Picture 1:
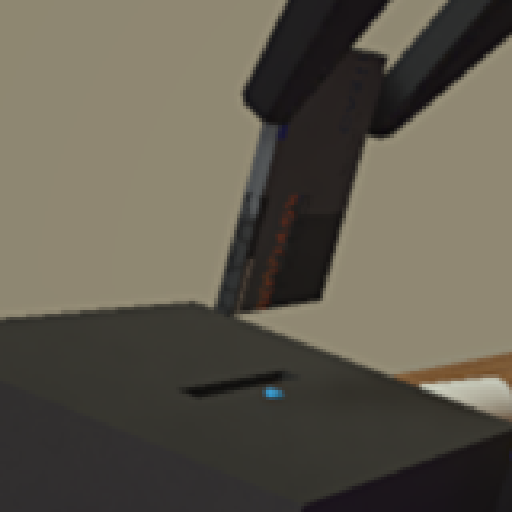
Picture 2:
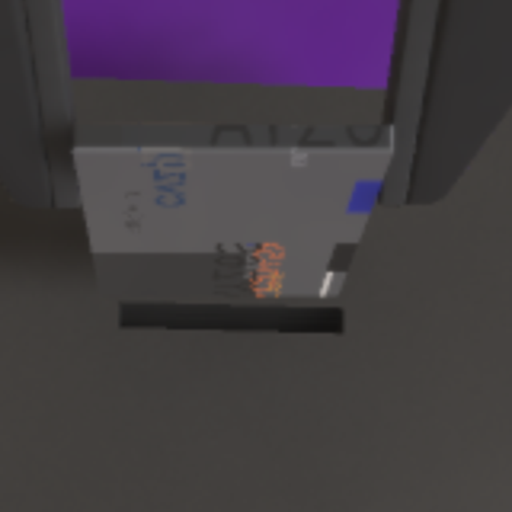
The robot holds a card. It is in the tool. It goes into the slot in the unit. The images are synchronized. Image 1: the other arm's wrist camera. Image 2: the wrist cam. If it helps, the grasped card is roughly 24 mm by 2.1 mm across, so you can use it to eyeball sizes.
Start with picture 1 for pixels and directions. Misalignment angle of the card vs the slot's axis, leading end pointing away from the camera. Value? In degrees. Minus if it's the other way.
1

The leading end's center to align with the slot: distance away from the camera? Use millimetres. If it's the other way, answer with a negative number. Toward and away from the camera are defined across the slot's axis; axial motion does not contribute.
-1.3

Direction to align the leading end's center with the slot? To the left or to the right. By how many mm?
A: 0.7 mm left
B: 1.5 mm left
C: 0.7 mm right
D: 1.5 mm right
A

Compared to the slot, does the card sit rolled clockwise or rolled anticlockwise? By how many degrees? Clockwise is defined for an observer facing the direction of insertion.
anticlockwise, 2 deg
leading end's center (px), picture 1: (270, 306)
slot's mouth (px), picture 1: (243, 383)
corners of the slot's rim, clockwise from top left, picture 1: (177, 389), (283, 370), (302, 377), (198, 398)
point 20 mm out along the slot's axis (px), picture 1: (287, 223)
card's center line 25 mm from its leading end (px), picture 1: (325, 103)
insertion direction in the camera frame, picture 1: [-0.29, 0.94, 0.16]
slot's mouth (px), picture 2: (231, 317)
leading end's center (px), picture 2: (219, 286)
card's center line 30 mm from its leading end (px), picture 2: (232, 149)
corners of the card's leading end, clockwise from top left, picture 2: (100, 276), (337, 276), (337, 296), (100, 296)
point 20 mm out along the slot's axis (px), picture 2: (237, 247)
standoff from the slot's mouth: 9.7 mm
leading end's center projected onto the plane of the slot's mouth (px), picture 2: (217, 317)
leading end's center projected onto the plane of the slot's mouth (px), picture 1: (249, 382)
